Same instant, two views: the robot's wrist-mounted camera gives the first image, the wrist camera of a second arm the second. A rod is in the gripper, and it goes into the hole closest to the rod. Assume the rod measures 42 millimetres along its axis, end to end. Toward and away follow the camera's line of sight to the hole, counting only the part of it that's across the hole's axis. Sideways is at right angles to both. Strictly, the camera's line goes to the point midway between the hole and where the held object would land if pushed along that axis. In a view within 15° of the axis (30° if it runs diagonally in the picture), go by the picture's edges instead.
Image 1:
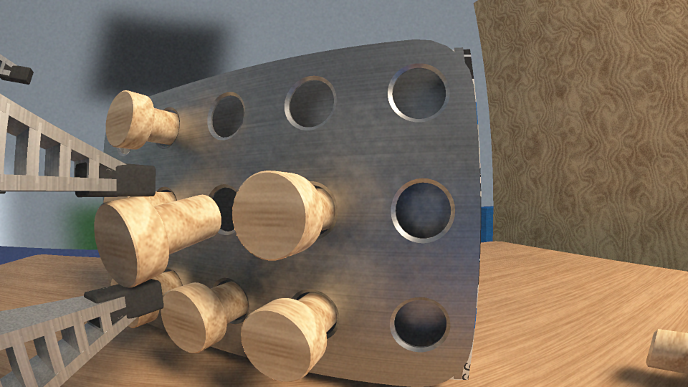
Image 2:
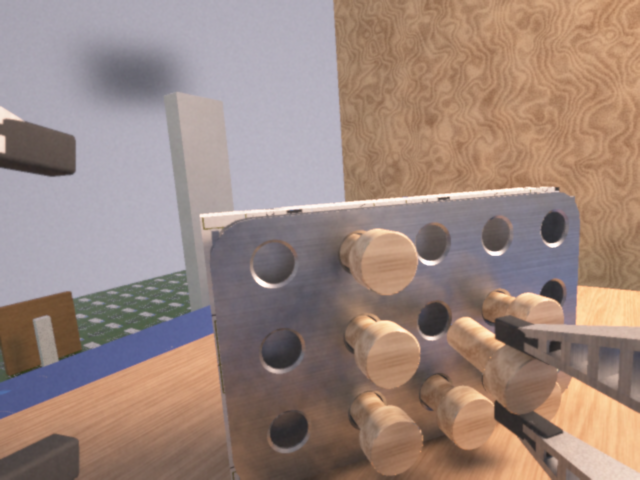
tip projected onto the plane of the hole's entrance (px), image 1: [230, 213]
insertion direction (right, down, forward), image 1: [0.32, 0.00, 0.95]
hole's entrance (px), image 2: [434, 320]
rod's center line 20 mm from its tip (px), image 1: [167, 228]
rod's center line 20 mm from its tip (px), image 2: [489, 354]
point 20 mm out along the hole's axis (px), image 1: [189, 212]
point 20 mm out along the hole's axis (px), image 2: [461, 334]
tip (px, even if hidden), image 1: [207, 215]
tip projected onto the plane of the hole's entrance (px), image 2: [440, 321]
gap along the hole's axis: 14.0 mm
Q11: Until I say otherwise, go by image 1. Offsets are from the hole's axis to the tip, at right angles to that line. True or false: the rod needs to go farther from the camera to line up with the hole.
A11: True
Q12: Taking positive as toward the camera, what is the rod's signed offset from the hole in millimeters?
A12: +3.5 mm
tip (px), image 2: [459, 331]
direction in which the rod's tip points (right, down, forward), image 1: [0.32, -0.16, 0.93]
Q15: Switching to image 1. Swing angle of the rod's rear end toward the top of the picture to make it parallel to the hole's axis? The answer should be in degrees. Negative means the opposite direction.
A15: 9
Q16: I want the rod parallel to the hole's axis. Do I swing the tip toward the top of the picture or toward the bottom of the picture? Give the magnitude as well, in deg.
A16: down, 9 degrees
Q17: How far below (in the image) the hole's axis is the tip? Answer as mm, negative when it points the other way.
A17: 1.7
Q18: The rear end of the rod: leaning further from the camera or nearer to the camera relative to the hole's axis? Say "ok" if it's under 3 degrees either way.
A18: ok
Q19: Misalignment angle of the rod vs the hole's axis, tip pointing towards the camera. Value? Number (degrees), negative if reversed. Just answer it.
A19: 1
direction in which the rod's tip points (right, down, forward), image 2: [-0.31, -0.28, 0.91]
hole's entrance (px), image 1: [224, 209]
